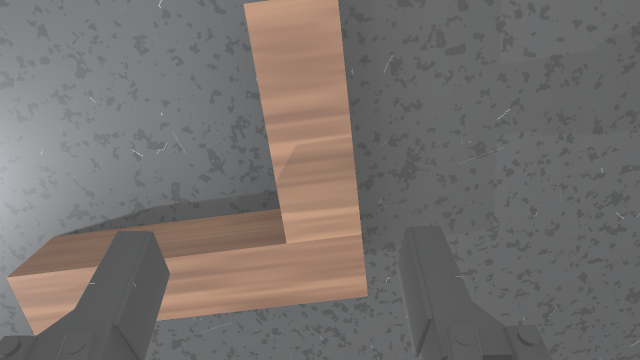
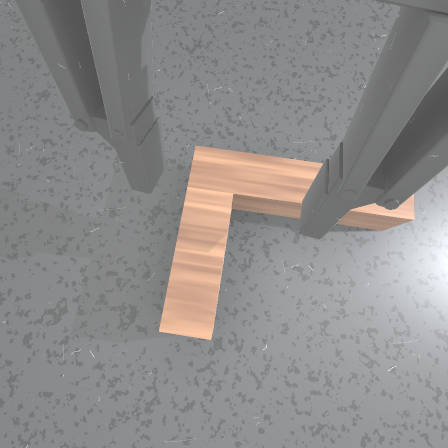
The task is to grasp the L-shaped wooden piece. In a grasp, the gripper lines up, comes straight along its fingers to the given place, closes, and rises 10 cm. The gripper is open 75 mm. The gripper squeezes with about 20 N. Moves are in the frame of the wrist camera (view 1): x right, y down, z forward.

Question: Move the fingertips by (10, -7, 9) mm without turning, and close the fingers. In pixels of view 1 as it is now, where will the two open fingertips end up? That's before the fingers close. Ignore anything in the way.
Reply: (203, 226) and (425, 222)

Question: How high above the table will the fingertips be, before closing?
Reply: 45 mm

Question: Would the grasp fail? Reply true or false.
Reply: true

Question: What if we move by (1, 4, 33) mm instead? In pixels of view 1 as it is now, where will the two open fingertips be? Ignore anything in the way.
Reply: (196, 248) and (386, 245)

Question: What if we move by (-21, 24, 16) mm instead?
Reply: (118, 312) and (331, 308)

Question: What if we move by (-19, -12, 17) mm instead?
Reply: (125, 211) and (337, 208)

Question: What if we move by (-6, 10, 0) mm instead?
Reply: (144, 283) and (383, 279)

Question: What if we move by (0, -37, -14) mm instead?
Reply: (143, 130) and (410, 127)

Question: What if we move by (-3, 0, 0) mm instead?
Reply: (152, 253) and (390, 249)
